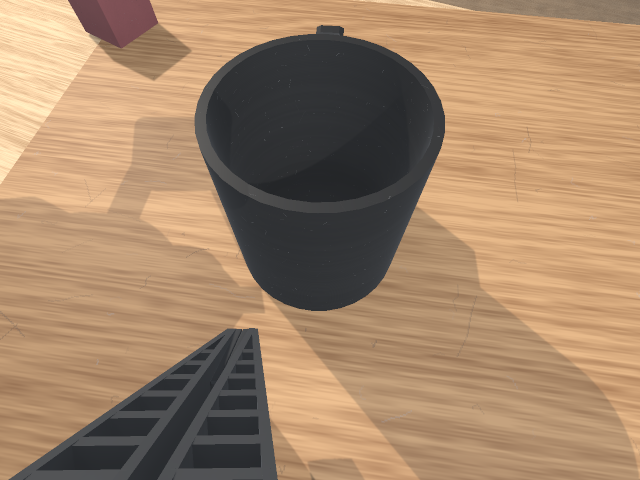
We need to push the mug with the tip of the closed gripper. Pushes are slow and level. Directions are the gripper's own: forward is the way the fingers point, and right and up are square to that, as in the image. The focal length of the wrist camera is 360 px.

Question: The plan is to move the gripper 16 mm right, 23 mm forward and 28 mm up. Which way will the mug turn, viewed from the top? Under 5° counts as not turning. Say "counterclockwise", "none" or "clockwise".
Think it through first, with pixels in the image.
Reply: The push goes from [243, 342] to [289, 251].
In the image, it goes mostly up.
The center of mass is at [320, 187].
The push's line passes through the center of mass.
Pushing up, through the center of mass, slides it with almost no turn.
Answer: none

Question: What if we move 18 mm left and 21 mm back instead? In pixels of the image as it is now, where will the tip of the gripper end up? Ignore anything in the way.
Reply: [168, 375]

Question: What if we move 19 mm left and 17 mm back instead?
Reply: [171, 368]
